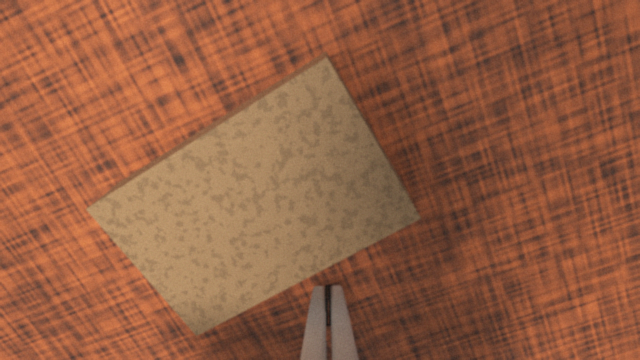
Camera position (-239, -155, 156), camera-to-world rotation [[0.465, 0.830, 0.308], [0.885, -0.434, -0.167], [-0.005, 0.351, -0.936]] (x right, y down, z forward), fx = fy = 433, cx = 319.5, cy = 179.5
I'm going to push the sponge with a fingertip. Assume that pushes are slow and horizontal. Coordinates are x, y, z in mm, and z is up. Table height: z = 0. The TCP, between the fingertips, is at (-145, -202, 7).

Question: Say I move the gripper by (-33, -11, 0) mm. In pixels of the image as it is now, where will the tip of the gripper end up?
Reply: (263, 239)

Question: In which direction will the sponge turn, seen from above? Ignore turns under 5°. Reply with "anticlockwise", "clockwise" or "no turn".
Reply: clockwise

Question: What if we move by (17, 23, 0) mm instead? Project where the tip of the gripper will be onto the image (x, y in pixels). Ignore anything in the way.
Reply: (396, 302)
